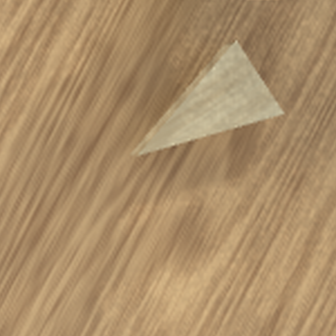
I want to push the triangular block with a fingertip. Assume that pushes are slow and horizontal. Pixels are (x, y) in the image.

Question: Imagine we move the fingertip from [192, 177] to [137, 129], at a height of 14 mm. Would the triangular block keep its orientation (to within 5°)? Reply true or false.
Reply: false
